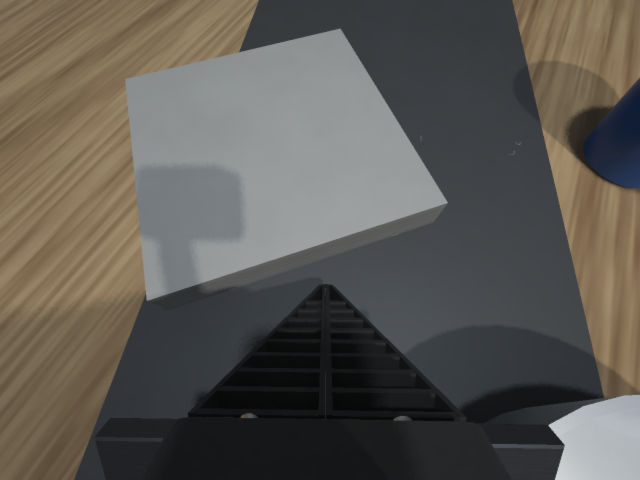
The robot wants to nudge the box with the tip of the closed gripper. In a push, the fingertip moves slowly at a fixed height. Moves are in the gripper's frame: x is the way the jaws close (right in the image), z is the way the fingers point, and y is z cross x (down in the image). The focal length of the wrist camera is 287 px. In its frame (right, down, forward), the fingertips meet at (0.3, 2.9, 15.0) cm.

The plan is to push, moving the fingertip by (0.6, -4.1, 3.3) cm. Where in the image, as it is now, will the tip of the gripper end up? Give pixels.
(337, 208)

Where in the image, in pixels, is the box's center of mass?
(269, 146)

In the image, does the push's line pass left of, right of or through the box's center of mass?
Right of it

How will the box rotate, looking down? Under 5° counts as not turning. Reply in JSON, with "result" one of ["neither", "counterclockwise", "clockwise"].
{"result": "counterclockwise"}
